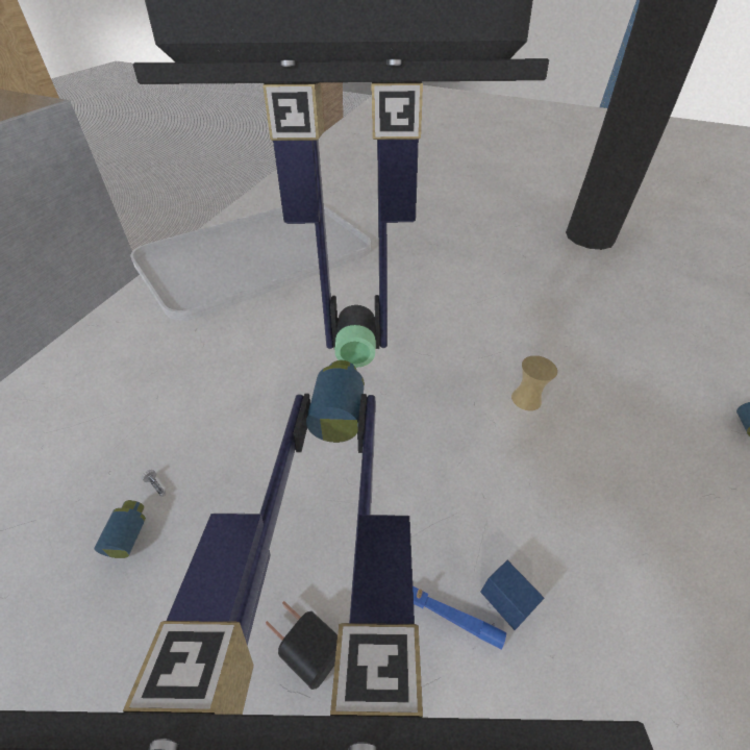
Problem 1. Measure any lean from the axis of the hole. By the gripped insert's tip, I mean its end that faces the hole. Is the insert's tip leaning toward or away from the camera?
It's leaning away from the camera.
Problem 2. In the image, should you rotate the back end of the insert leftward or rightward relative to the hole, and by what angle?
Rightward, 4°
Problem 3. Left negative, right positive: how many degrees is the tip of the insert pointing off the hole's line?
4°
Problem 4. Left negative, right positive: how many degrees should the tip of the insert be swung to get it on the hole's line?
-4°
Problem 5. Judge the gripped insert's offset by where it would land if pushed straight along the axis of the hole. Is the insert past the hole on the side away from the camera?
Yes
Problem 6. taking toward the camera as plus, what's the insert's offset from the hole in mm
-3.1 mm
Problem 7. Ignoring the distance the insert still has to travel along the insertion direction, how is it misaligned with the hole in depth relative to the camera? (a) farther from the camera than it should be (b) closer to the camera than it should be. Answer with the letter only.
a
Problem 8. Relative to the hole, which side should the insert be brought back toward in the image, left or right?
Right
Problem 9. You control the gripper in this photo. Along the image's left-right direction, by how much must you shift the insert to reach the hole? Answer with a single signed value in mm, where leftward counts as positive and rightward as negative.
-4.9 mm
